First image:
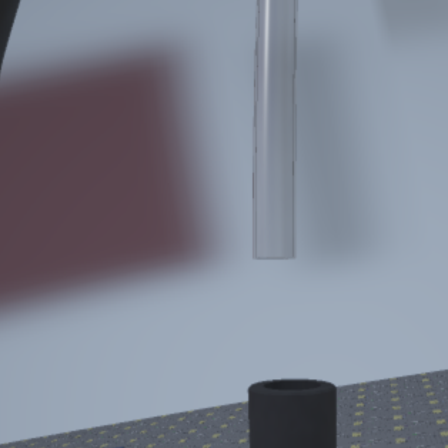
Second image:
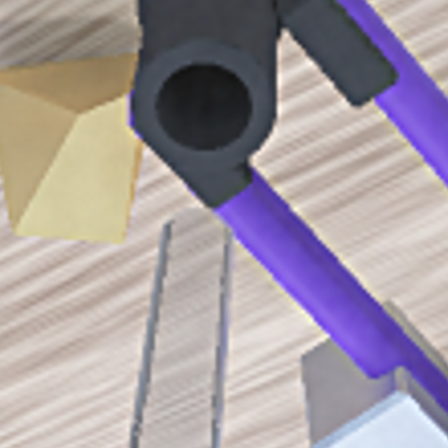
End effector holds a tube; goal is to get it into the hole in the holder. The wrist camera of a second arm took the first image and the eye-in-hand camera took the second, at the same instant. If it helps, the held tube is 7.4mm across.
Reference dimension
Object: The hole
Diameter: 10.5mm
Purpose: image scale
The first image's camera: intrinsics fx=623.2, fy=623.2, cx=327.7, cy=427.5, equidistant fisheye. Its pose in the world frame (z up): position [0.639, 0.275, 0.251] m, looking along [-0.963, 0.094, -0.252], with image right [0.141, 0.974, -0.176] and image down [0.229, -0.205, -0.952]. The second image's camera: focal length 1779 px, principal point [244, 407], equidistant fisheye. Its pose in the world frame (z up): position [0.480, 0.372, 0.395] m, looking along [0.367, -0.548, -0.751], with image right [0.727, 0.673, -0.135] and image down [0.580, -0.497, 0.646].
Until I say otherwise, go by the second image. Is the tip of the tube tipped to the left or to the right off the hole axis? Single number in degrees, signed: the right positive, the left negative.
0.9

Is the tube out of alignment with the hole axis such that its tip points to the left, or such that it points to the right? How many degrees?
right, 0.9°
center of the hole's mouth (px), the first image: [292, 385]
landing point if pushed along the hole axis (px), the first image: [275, 388]
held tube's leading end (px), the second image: [197, 240]
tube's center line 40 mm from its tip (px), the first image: [276, 41]

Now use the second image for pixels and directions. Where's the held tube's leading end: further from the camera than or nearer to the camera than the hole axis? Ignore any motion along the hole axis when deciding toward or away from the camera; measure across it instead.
further
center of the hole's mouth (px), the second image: [204, 107]
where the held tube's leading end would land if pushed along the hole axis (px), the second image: [205, 144]
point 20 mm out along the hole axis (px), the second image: [197, 188]
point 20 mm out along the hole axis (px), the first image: [291, 273]
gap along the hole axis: 2.26 cm

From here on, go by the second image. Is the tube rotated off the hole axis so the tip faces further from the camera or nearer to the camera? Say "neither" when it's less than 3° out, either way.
neither
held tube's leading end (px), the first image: [274, 258]
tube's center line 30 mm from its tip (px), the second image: [179, 401]
